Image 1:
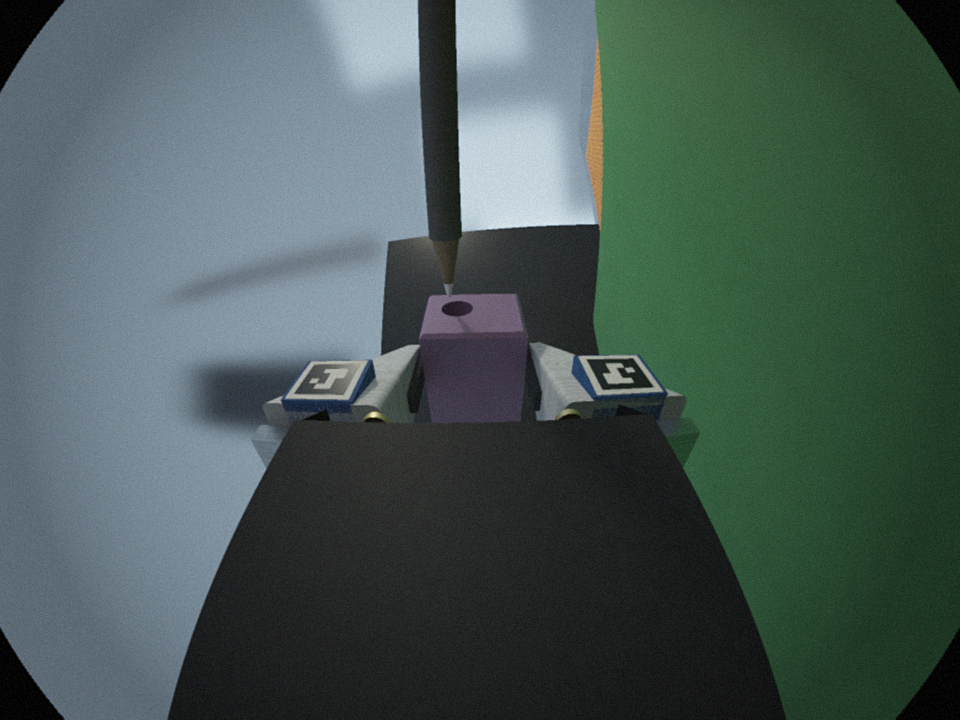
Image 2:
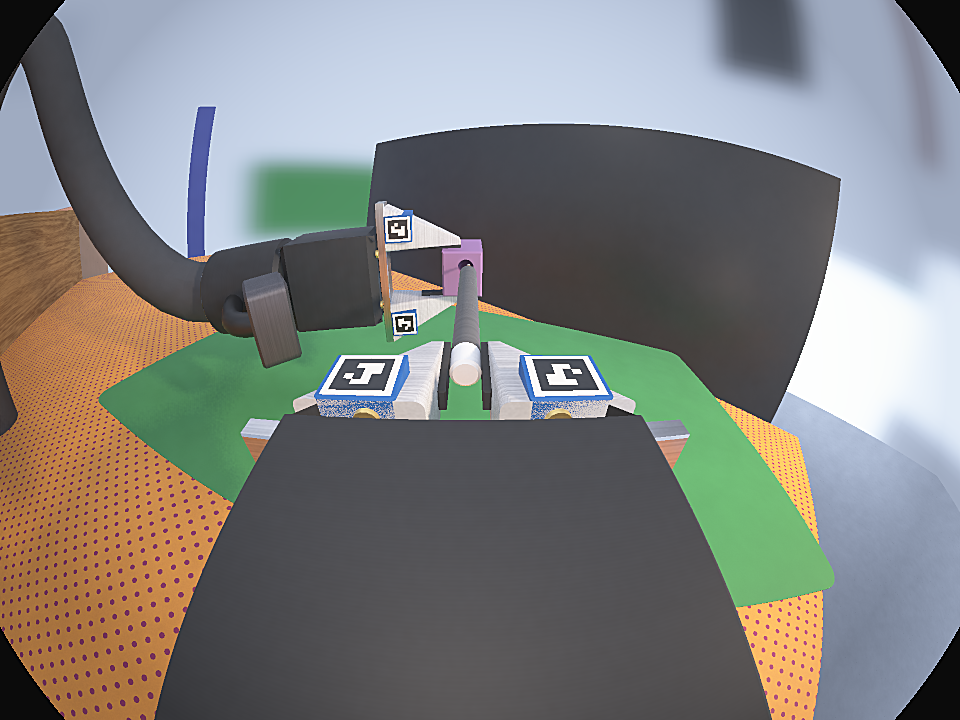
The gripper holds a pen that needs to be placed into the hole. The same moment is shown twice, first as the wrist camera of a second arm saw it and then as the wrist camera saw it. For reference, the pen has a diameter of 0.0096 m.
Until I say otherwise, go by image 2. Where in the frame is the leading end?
(468, 264)
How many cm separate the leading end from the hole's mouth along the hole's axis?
0.32 cm
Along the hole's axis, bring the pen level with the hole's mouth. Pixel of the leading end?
(468, 263)
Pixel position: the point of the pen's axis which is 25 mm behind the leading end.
(468, 276)
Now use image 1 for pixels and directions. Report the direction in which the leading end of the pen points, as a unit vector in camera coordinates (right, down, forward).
[0.01, 0.79, 0.61]
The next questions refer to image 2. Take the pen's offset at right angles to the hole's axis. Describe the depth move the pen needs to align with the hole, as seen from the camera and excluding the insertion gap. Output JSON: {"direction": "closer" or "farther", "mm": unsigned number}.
{"direction": "farther", "mm": 2.5}
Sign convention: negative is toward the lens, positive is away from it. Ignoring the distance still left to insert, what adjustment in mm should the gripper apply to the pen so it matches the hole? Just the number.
2.5
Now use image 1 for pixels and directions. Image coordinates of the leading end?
(449, 296)
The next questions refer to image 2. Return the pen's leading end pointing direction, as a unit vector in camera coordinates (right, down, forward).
[-0.02, -0.51, 0.86]
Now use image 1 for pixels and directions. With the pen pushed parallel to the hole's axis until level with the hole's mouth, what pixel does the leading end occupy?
(449, 305)
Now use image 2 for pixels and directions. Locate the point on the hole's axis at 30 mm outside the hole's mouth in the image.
(464, 281)
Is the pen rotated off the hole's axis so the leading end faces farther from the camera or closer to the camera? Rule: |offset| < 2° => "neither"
neither
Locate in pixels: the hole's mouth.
(465, 267)
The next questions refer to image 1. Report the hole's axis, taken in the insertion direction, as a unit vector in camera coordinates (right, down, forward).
[0.01, 0.79, 0.61]
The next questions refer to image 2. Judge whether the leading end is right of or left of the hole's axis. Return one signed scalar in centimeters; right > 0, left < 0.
+0.17
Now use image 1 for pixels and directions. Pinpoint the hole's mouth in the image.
(457, 308)
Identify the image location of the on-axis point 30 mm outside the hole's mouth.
(452, 214)
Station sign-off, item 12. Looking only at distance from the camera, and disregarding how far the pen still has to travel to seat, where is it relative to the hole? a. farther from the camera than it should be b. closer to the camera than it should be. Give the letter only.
a
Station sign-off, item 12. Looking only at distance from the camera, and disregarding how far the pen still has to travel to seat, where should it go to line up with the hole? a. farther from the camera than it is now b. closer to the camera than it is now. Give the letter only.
b
